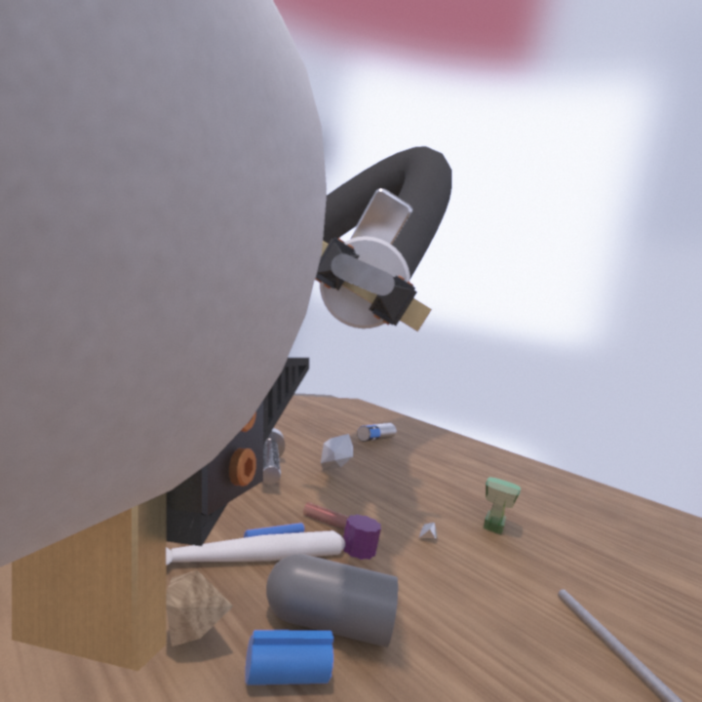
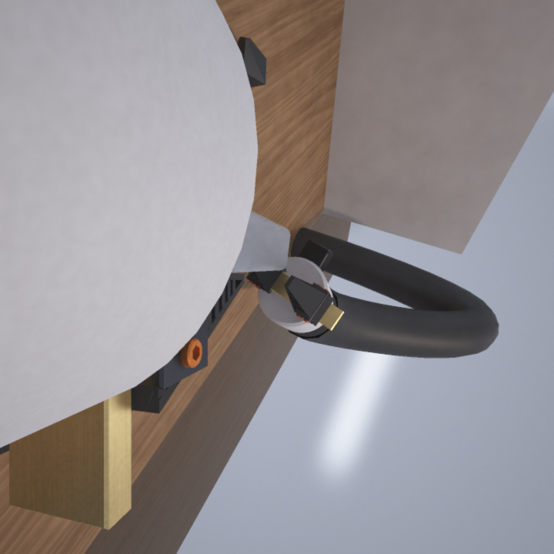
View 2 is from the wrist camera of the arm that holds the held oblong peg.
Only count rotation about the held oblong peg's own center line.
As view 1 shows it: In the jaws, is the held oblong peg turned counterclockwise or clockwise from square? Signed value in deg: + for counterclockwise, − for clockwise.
8
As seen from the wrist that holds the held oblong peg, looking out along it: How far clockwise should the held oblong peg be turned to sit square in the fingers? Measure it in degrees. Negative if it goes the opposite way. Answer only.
-8
